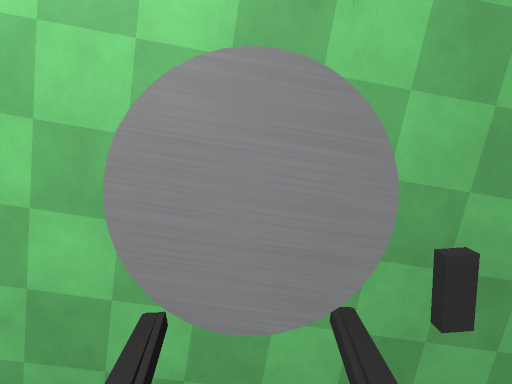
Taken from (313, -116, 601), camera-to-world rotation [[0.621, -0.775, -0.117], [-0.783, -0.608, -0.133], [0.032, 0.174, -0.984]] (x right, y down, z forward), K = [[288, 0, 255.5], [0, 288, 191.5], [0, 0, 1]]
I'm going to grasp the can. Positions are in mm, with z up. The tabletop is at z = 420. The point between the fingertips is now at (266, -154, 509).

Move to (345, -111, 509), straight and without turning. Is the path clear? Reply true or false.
false
